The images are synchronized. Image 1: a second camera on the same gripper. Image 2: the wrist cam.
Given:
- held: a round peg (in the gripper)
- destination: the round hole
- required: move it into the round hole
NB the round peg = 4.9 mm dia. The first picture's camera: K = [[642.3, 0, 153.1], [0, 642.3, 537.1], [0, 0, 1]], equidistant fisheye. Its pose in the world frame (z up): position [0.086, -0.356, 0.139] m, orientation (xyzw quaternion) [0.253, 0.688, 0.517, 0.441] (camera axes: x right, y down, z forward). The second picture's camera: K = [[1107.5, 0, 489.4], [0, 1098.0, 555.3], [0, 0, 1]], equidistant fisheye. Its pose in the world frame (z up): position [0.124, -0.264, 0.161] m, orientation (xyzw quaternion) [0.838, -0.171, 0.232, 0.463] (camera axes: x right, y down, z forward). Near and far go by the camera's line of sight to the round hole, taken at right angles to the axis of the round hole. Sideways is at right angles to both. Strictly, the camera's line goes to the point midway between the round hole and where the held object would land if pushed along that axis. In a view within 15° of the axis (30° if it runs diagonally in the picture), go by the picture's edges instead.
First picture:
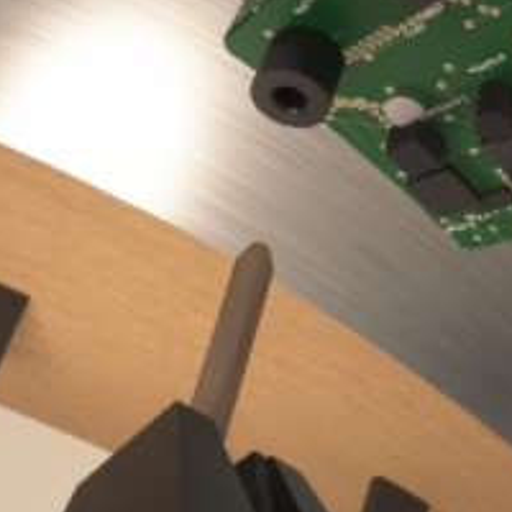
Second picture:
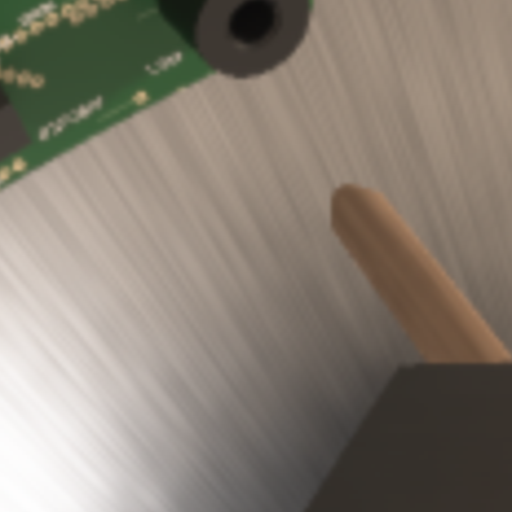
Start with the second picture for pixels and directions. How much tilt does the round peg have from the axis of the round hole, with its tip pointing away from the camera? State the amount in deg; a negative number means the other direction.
3
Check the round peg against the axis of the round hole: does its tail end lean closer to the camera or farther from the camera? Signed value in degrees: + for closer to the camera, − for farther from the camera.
3
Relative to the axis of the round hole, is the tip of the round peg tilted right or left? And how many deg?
Right, 4 degrees
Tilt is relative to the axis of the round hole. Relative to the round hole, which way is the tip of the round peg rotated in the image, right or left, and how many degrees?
Right, 4 degrees
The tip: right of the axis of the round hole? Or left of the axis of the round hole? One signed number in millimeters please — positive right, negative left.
-5.6
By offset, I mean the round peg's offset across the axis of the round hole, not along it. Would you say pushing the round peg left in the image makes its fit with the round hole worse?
Yes
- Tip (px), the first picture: (260, 247)
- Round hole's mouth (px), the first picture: (289, 100)
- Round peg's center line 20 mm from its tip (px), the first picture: (219, 384)
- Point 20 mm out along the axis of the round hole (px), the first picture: (254, 188)
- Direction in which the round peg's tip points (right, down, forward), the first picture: [0.29, -0.95, 0.14]
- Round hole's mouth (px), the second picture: (254, 23)
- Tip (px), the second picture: (345, 196)
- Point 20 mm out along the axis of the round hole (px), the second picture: (343, 104)
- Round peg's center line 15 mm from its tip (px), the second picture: (427, 304)
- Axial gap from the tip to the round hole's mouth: 32.6 mm
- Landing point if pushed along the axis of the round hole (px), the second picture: (196, 43)
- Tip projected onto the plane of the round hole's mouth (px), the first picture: (319, 85)
